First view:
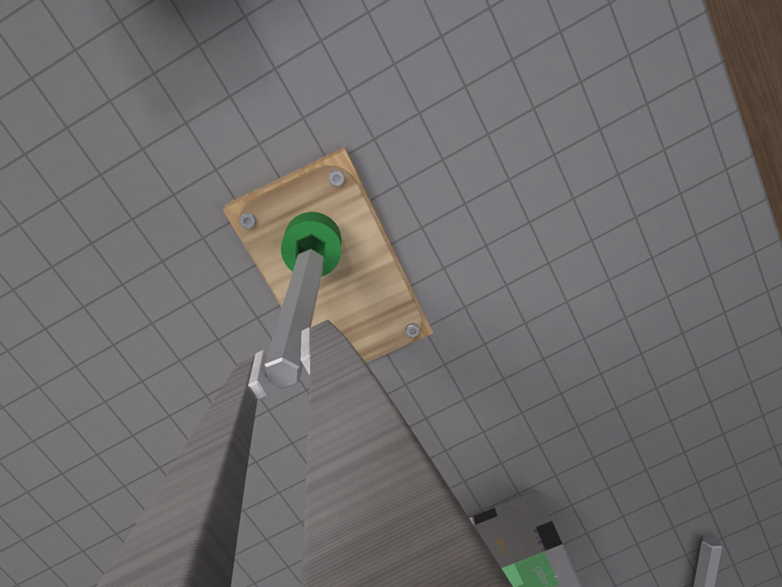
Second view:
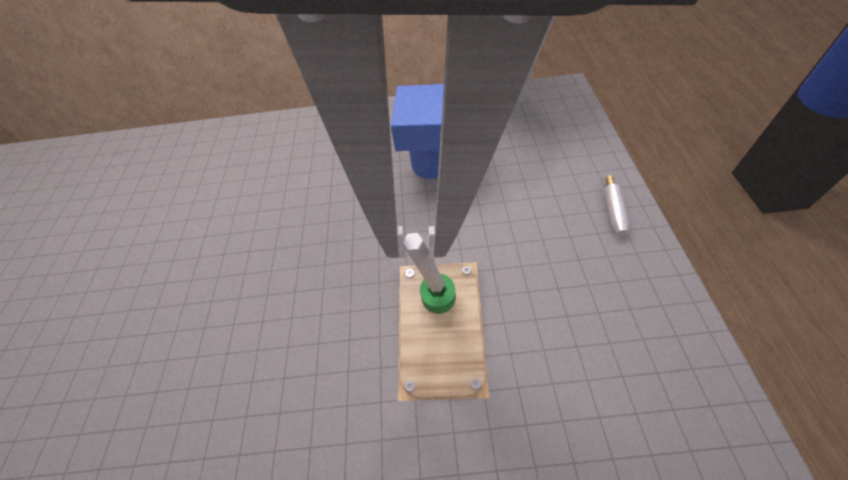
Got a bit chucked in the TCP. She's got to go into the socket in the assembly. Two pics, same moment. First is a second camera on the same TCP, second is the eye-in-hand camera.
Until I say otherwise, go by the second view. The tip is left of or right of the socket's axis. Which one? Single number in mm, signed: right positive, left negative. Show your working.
Tip at [436, 284], socket at [437, 289]
Gap along the axis ≈ 8.6 mm
Pushed straight in, it lands at [437, 290]
Its miss has a component of 0.3 px left
Scale that way ≈ 1.82 px/mm
Offset = 0.3 / 1.82 = 0.2 mm
So: -0.2
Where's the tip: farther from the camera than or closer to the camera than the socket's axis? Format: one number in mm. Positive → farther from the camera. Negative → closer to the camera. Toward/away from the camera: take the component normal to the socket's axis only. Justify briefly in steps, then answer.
The second view: tip at [436, 284], socket at [437, 289]
The first view: tip at [310, 261], socket at [311, 250]
Let g be the gap along the axis, d the offset away from the second view's camera, and s the offset to the right in the second view
s ≈ -0.1 mm
In the second view it looks 2.6 mm out along the axis: 0.38 g + 0.92 d = 2.6
In the first view it looks 3.4 mm out along the axis: 0.32 g - 0.71 d - 0.63 s = 3.4
Solving: g = 8.7 mm, d = -0.8 mm
So: -0.8
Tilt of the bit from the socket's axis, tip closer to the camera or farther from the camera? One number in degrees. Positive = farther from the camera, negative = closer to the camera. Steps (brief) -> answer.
Tip at [436, 284]
50 mm back along its center line: [416, 247]
If it were straight, that would be at [430, 237]
The difference has a component of 7.7 px closer to the camera
At about 2.08 px/mm, that's 7.7 / 2.08 = 3.7 mm
Its rear end leans asin(3.7 / 50) = 4° that way, so its tip points farther from the camera
So: +4
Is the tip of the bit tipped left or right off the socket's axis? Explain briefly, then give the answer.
Tip at [436, 284]
50 mm back along its center line: [416, 247]
If it were straight, that would be at [430, 237]
The difference has a component of 15.1 px left
At about 2.4 px/mm, that's 15.1 / 2.4 = 6.3 mm
Its rear end leans asin(6.3 / 50) = 7° that way, so its tip points right
So: right
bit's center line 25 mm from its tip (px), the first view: [300, 302]
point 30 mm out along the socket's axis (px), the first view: [305, 284]
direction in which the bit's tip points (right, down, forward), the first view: [-0.01, -0.51, 0.86]
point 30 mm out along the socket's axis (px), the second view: [434, 265]
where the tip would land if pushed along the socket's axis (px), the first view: [312, 252]
